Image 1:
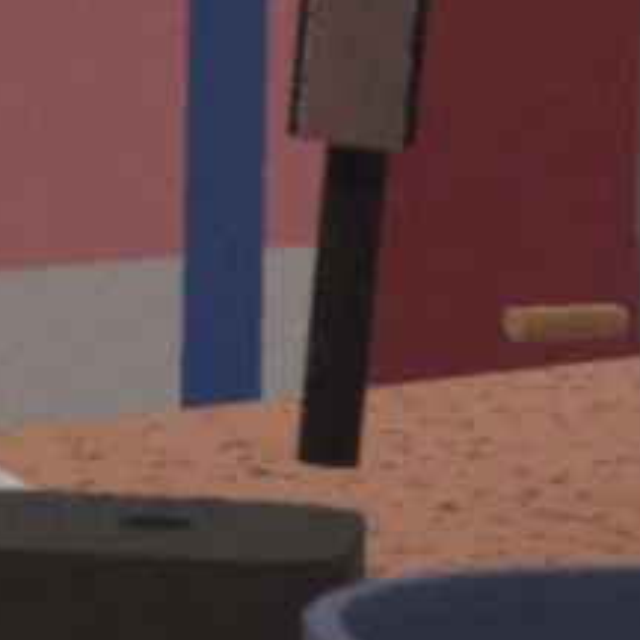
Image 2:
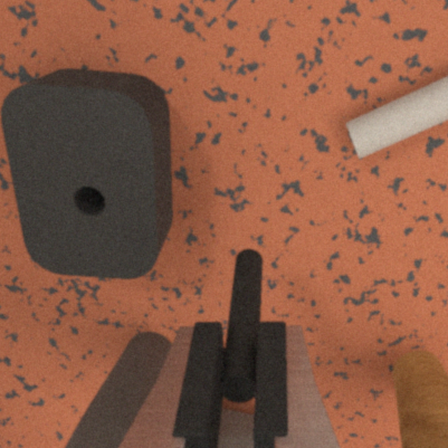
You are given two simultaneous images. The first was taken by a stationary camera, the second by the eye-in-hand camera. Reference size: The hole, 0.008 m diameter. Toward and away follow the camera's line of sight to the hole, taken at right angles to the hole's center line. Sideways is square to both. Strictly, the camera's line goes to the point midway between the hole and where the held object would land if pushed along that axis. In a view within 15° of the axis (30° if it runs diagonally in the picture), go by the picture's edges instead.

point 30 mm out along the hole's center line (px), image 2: (50, 249)
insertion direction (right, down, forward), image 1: [-0.02, 1.00, 0.01]
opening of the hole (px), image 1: (156, 522)
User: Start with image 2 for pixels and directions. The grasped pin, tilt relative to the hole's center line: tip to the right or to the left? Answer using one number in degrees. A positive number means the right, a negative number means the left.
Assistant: -1.9
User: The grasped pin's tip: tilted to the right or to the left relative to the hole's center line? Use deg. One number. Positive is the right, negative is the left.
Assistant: -1.9
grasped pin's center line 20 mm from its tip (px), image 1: (343, 297)
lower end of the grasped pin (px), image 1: (327, 462)
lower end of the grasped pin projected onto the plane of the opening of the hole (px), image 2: (249, 260)
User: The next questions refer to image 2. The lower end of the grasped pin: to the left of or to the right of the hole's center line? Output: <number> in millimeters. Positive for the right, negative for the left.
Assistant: 45
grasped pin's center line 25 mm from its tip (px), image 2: (245, 312)
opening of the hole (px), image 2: (89, 201)
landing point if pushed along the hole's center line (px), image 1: (327, 466)
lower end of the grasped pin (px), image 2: (249, 260)
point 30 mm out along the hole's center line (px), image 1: (161, 252)
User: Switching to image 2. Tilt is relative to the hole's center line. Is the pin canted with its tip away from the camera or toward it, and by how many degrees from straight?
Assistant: Tip toward the camera, 3.9°
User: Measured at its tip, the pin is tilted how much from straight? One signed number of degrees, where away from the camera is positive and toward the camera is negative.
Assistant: -3.9°
